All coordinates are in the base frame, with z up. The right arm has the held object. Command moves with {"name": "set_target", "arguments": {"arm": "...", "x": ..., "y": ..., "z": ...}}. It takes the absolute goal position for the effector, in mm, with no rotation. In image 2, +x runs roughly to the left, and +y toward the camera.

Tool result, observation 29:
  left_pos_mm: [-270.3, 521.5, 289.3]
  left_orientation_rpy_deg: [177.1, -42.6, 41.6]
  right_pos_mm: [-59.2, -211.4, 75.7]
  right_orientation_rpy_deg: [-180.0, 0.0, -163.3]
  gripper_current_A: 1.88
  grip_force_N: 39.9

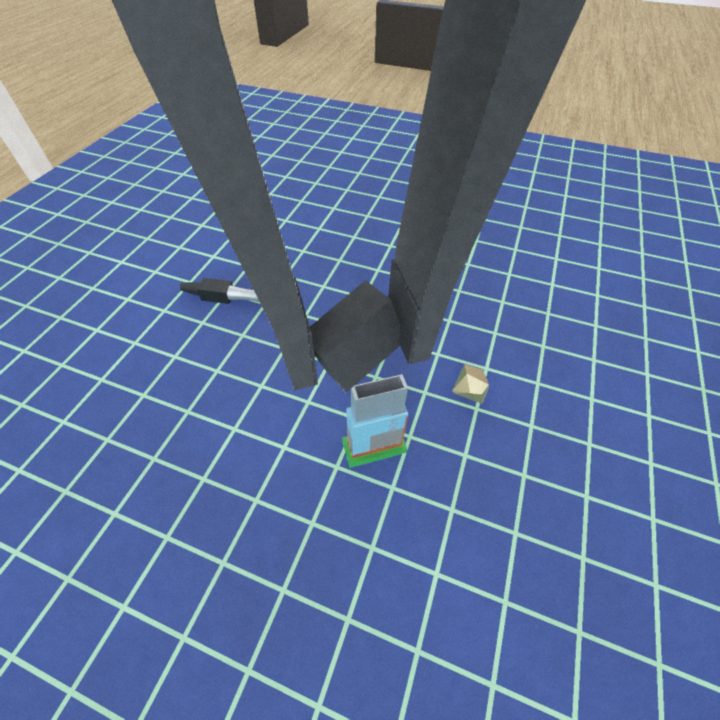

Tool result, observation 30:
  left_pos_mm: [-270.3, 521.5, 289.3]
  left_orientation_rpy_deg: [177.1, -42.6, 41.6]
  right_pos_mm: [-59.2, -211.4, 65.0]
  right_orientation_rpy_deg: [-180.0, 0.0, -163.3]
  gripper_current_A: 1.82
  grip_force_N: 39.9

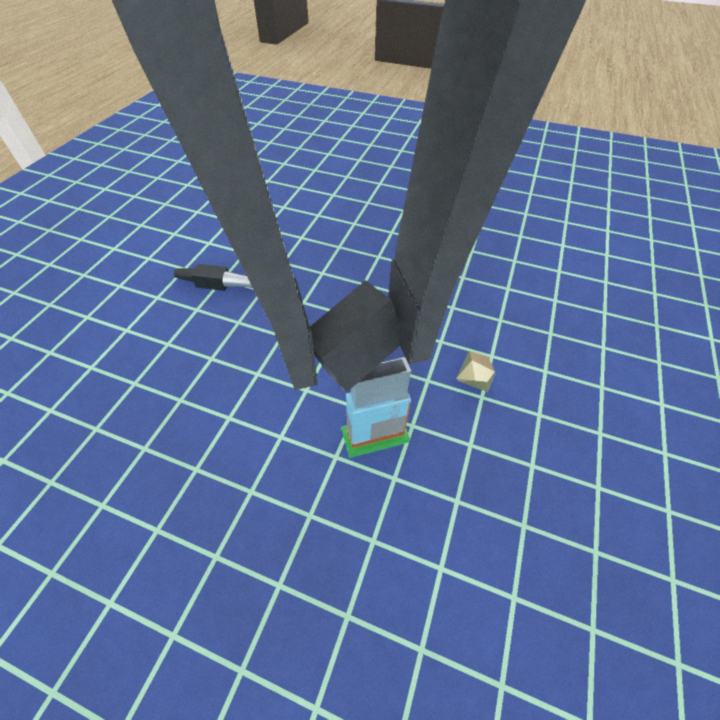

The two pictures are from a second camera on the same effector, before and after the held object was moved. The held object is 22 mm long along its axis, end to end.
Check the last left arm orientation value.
[177.1, -42.6, 41.6]
